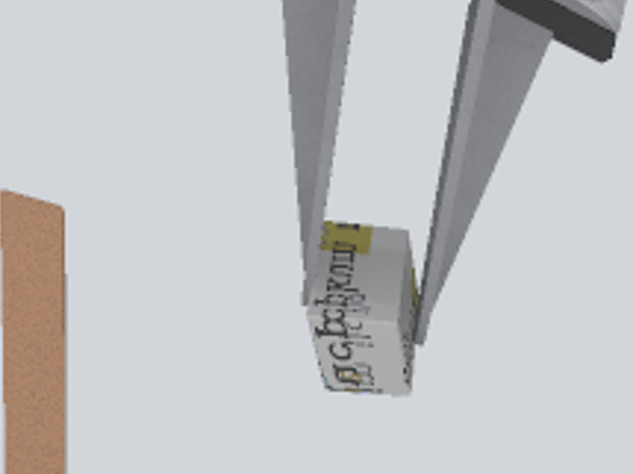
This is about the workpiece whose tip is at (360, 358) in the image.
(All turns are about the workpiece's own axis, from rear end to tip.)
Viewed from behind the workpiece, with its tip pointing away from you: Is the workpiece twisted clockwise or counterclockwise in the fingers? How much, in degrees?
clockwise, 18.4°

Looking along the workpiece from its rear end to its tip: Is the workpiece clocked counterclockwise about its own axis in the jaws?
no
